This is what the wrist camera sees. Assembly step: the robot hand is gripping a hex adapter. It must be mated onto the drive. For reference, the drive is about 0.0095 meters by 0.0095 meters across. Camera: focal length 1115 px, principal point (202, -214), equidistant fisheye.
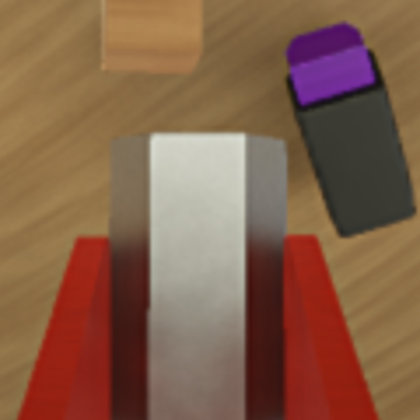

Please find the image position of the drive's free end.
(150, 61)

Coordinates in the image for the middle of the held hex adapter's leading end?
(198, 138)

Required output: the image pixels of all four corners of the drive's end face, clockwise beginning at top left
(106, 47), (202, 51), (190, 73), (101, 70)

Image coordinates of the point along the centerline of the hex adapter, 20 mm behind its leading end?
(197, 314)

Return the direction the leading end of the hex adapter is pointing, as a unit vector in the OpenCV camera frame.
[0.00, -0.92, 0.39]

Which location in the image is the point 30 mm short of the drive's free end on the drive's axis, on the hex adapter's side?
(148, 355)

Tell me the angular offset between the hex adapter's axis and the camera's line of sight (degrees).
85

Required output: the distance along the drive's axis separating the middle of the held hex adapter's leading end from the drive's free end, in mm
5.6

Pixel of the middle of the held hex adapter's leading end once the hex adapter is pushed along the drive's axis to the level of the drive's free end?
(198, 91)

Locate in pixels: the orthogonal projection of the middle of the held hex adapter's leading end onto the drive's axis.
(149, 114)

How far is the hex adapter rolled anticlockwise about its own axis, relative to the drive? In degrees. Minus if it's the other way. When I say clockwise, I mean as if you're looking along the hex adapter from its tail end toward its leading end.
7

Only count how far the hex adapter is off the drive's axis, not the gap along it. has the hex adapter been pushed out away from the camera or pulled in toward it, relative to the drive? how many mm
pushed out away from the camera, 13.5 mm

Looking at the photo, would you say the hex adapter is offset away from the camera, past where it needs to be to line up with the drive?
Yes

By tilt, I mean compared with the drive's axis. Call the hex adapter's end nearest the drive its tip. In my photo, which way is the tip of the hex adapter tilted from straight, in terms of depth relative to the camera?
Toward the camera

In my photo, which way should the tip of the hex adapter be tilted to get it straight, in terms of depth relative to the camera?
Away from the camera

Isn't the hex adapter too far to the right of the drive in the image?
Yes

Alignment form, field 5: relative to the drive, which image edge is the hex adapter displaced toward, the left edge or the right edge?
Right edge
